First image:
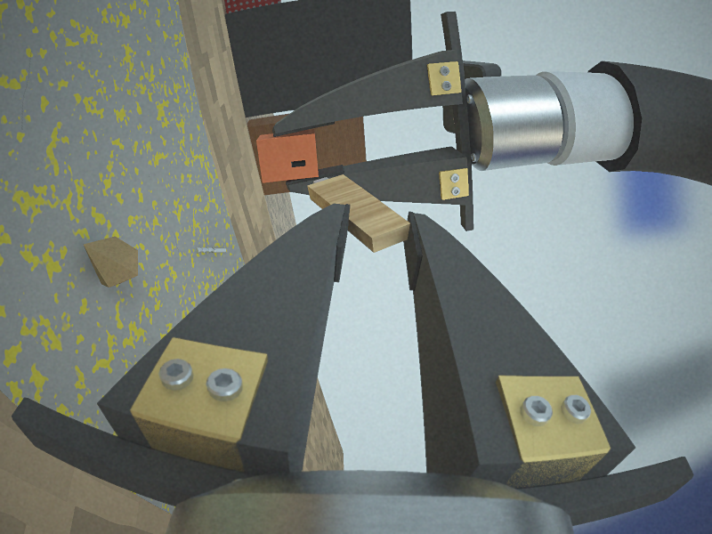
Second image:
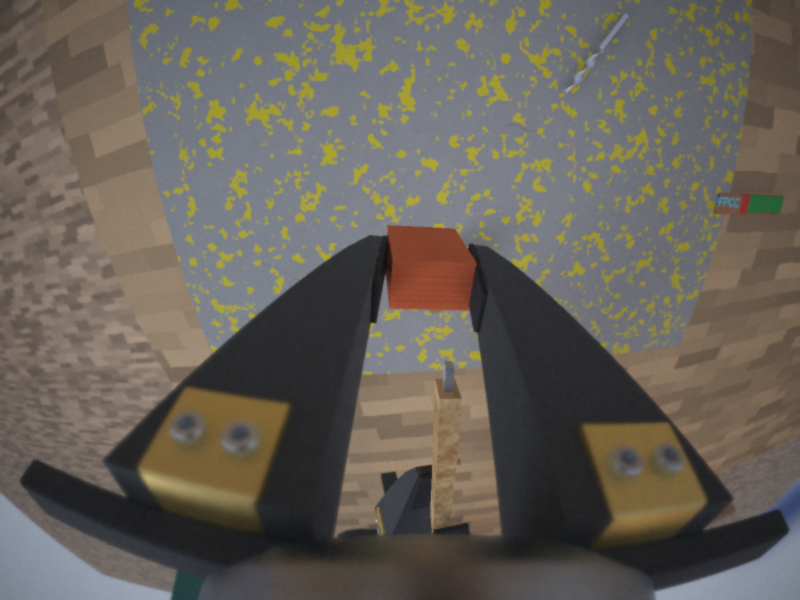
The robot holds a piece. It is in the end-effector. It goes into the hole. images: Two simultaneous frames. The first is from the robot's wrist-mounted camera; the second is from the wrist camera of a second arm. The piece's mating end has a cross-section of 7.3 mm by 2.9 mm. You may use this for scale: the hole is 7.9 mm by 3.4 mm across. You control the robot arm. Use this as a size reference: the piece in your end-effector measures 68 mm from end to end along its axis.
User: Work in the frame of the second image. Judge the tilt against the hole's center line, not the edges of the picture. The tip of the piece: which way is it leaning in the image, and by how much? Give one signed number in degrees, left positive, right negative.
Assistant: 6.4°
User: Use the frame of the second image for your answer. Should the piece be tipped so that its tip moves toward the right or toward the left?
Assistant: Its tip should move toward the right.
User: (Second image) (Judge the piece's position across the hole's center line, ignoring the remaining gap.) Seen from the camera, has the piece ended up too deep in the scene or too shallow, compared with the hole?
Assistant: Too shallow
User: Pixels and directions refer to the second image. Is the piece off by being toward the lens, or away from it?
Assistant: Toward the lens, 9.4 mm.
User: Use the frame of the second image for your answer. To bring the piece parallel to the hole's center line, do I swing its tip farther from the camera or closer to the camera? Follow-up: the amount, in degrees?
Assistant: Closer, 19.2°
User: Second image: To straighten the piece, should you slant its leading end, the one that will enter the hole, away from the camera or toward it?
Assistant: toward
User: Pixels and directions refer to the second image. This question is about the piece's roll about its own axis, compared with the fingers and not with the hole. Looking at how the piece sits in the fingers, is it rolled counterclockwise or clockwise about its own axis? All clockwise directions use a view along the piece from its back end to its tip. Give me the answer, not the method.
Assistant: Counterclockwise
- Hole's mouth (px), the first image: (298, 163)
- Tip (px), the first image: (320, 181)
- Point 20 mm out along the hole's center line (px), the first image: (297, 174)
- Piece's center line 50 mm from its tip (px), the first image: (367, 218)
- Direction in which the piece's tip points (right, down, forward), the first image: [-0.45, -0.48, 0.75]
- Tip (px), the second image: (448, 363)
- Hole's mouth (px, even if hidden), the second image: (435, 294)
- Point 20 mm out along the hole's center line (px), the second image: (429, 344)
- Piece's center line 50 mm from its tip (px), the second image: (441, 488)
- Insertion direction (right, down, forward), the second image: [0.07, -0.88, -0.47]
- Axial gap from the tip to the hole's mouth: 20.0 mm
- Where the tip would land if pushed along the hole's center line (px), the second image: (457, 311)
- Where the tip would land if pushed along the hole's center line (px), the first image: (319, 170)
